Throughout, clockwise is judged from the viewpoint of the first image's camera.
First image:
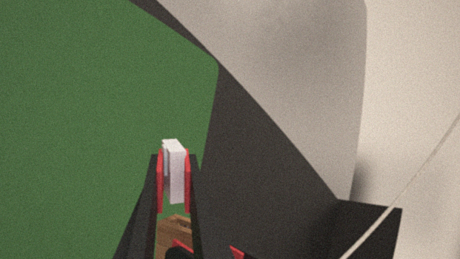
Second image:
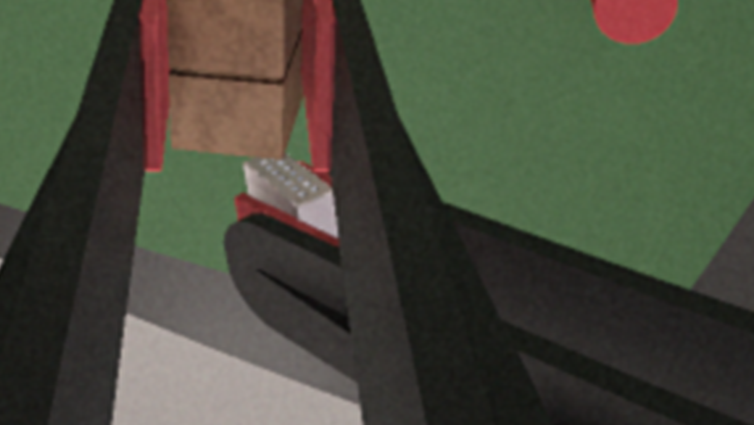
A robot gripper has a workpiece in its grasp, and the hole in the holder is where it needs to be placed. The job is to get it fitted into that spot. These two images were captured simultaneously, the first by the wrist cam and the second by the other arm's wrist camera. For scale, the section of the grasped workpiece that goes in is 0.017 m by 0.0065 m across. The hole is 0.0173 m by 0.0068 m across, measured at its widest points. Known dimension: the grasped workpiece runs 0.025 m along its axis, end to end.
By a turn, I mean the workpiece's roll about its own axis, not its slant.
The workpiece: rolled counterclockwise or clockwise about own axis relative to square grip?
Counterclockwise
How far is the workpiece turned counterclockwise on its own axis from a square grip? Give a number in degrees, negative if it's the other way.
12
